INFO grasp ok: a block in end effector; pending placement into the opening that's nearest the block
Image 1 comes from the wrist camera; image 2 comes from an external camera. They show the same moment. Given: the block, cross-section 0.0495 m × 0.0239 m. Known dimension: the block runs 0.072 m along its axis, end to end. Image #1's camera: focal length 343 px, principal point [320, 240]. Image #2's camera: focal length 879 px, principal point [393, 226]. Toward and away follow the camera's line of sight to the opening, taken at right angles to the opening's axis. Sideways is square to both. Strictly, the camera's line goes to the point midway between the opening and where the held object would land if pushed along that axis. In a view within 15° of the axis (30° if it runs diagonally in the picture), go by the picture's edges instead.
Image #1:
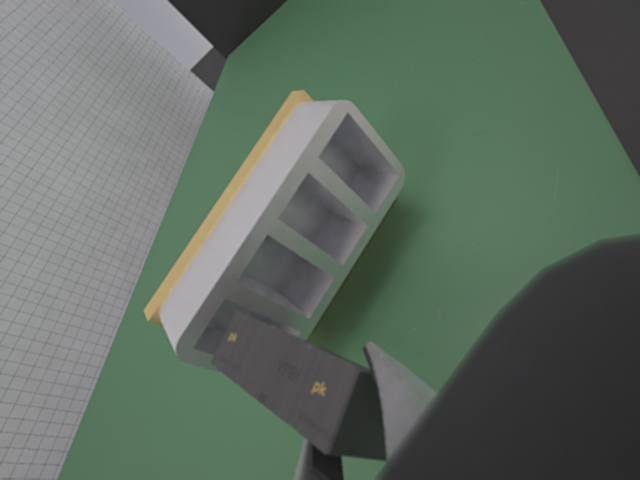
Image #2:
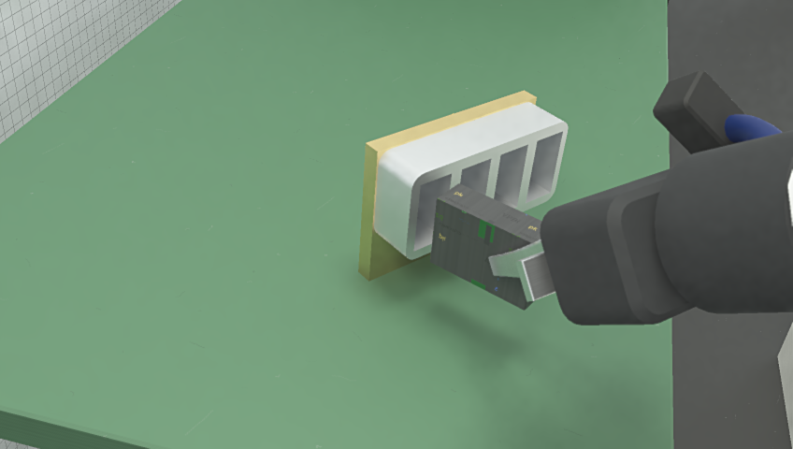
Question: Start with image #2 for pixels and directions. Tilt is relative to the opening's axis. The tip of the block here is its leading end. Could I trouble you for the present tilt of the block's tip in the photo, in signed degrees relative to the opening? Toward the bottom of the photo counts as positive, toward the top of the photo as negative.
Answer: +10°

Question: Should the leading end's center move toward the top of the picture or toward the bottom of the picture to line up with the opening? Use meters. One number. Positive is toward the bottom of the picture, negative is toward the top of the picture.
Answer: -0.0008

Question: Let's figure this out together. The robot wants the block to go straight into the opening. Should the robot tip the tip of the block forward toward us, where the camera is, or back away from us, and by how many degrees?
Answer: Back away from us, 10 degrees.

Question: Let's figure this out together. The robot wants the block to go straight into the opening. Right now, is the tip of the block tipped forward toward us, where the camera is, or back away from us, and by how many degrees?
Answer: Forward toward us, 10 degrees.

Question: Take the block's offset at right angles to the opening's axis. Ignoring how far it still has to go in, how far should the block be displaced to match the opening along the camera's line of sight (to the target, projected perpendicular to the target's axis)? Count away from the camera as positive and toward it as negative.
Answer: -1.6 mm

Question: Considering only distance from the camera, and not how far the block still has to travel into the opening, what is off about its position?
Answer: It is too far from the camera
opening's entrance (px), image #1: [252, 339]
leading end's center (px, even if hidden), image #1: [264, 350]
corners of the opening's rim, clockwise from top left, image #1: [225, 298], [300, 332], [274, 373], [192, 348]
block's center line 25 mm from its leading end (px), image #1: [297, 369]
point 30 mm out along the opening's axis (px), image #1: [280, 375]
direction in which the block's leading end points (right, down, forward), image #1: [-0.67, -0.08, 0.74]
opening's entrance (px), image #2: [432, 212]
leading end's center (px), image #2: [443, 222]
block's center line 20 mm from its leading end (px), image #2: [469, 235]
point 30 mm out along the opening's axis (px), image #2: [463, 235]
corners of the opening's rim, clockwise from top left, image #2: [420, 185], [451, 173], [443, 238], [413, 251]
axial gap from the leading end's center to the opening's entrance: 0.0105 m
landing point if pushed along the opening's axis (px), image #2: [433, 214]
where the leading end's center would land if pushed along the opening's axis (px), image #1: [255, 339]

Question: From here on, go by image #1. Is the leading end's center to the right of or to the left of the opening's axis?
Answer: right
